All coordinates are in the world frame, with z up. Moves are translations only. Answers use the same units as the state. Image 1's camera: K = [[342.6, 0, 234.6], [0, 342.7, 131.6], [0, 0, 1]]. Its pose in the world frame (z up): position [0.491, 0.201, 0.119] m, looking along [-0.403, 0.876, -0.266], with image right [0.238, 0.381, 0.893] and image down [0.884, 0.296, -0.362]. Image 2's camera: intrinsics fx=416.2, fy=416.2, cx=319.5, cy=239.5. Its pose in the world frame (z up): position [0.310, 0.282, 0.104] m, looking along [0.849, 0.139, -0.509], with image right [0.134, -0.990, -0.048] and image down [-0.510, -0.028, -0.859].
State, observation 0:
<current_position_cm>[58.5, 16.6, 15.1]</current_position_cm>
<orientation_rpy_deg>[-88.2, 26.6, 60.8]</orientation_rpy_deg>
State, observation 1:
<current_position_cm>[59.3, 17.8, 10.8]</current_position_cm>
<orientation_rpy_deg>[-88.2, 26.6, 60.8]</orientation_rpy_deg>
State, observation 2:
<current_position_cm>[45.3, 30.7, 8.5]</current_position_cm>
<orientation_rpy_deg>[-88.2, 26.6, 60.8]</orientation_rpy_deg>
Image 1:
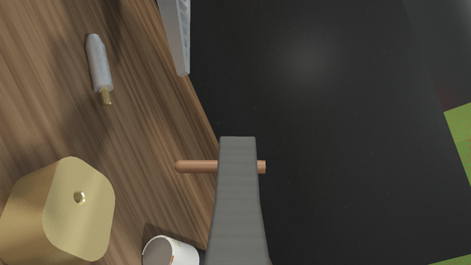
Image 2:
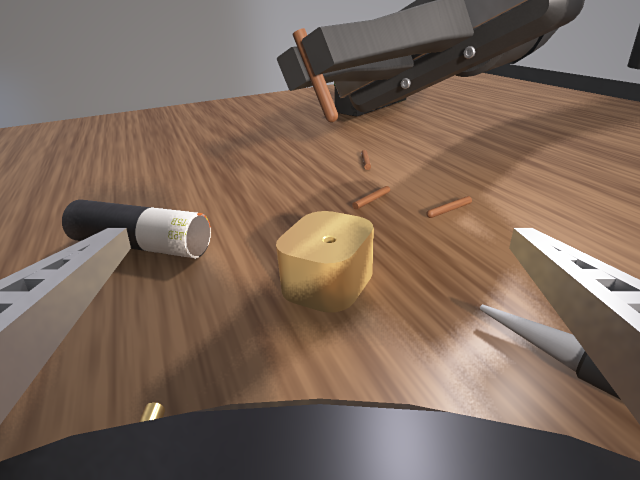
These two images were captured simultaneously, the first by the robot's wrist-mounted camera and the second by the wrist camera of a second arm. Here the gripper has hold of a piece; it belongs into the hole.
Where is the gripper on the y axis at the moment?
30.7 cm

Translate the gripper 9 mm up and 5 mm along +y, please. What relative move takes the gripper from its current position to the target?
[0.0, 0.5, 0.9]

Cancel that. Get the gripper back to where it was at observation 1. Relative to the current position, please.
[14.0, -12.9, 2.3]

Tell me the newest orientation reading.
[-88.2, 26.6, 60.8]
